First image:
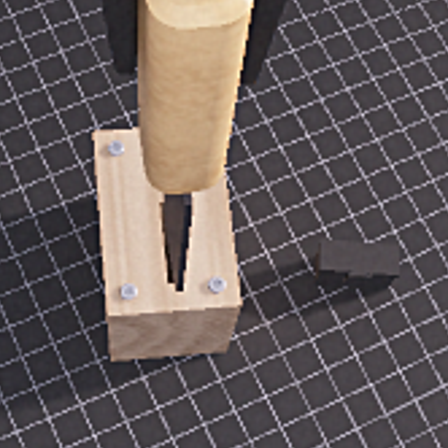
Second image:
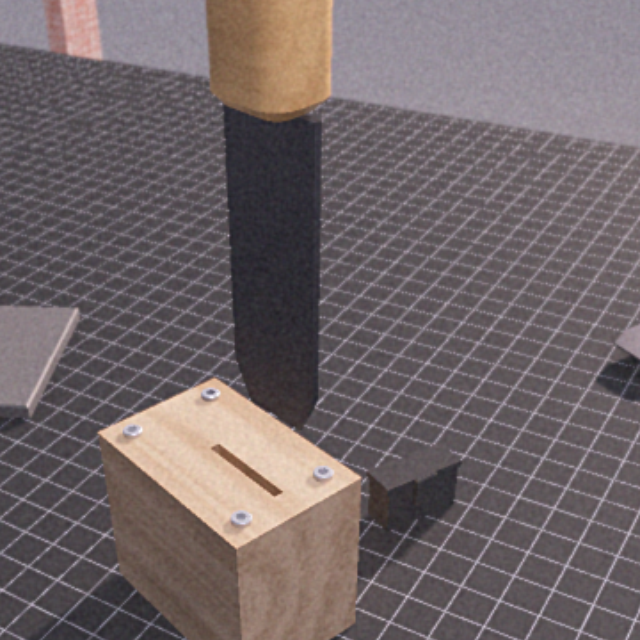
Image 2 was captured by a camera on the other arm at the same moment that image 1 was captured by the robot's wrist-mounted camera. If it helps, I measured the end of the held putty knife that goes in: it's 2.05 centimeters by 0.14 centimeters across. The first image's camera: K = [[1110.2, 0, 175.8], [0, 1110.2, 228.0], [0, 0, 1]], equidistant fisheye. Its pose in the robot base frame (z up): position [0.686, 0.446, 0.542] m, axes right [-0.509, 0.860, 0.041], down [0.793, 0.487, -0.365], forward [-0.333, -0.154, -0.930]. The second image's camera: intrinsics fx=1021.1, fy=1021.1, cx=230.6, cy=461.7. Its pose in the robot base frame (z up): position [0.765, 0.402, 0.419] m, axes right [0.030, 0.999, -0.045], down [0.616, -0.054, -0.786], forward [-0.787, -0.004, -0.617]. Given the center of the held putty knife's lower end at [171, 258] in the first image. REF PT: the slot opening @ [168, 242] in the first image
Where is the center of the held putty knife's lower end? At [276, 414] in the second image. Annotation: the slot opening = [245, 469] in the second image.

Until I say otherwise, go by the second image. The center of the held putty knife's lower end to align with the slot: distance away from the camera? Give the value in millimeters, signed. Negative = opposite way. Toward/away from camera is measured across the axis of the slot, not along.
+10
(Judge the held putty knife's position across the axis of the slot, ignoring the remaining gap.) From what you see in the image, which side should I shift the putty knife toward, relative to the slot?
The left
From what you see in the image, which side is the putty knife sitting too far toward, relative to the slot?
The right
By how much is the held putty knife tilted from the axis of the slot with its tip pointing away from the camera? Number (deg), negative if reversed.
+1
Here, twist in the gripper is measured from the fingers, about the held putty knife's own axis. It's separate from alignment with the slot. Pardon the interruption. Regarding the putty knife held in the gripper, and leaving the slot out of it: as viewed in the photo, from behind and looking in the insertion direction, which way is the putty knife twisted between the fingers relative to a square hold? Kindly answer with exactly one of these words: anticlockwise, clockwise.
anticlockwise
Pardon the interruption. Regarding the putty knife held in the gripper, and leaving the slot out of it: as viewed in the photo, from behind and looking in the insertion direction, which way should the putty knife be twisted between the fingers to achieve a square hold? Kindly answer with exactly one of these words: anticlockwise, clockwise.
clockwise
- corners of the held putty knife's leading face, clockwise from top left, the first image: [165, 231], [169, 230], [177, 286], [174, 286]
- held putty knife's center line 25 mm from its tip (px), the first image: [174, 218]
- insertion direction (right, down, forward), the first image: [-0.04, 0.36, 0.93]
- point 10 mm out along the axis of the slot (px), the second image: [243, 430]
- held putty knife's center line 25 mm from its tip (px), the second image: [273, 297]
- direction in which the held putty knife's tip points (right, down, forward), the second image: [0.04, 0.77, 0.63]
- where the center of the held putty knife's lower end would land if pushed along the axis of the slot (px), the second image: [278, 499]
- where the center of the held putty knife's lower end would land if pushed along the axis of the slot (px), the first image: [168, 287]
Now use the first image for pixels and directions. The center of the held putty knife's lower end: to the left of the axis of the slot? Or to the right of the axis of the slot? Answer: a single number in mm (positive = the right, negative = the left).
+1
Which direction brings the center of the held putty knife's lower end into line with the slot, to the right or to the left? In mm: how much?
left, 1 mm
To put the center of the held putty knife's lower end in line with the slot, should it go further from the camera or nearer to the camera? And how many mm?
further, 12 mm
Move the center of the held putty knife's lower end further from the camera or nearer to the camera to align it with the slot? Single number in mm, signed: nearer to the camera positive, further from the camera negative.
-12
